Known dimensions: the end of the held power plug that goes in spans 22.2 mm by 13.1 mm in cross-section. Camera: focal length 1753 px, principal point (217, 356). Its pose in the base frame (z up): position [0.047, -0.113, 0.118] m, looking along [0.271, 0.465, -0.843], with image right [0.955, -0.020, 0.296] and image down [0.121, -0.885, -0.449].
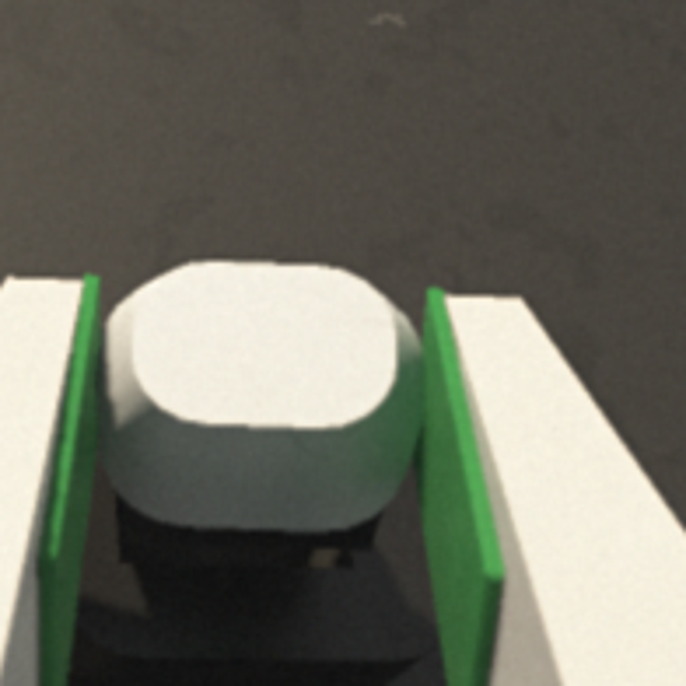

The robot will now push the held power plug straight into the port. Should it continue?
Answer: Not yet. Tilt the held power plug's top 16 degrees right, pivoting on its bottom. Twist it 7 degrees counterclockwise, as seen from its top. Then guide it straight in.
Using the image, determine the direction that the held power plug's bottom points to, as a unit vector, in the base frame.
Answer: [0.27, 0.03, -0.96]
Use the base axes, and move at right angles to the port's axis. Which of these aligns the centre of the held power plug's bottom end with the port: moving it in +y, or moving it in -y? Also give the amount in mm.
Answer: 0.1 mm +y
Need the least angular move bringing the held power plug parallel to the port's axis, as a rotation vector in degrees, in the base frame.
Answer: [-2, 16, 0]
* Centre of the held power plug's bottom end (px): (249, 479)
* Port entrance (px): (232, 496)
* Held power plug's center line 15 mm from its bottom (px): (256, 412)
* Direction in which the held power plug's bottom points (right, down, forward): [-0.03, 0.44, 0.90]
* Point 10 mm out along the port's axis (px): (266, 453)
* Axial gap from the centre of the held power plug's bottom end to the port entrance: 4.4 mm
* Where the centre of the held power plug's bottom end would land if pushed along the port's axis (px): (234, 498)
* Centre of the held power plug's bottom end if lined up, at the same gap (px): (247, 478)
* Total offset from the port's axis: 0.2 mm
